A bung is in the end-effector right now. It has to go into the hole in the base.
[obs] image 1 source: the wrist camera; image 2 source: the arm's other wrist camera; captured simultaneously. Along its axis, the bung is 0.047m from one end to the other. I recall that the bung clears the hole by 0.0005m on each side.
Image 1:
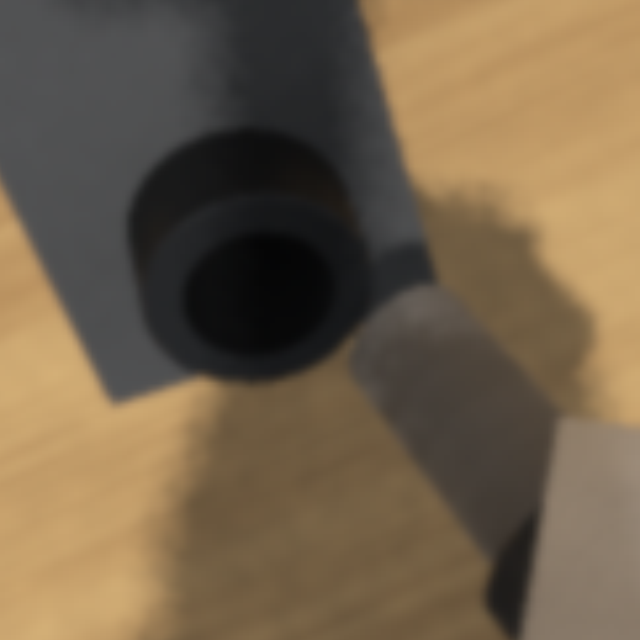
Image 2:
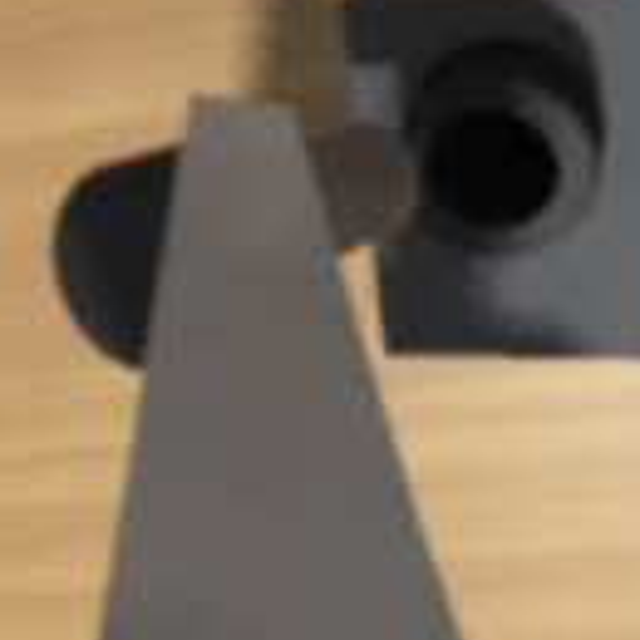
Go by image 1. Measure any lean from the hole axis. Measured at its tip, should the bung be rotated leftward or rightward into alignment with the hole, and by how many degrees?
Rightward, 18°
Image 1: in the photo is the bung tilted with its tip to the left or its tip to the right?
left
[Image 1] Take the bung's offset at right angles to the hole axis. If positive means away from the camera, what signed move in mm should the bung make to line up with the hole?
-3.3 mm
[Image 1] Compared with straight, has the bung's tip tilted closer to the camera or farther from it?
Closer to the camera.
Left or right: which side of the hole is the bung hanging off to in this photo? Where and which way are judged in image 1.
right
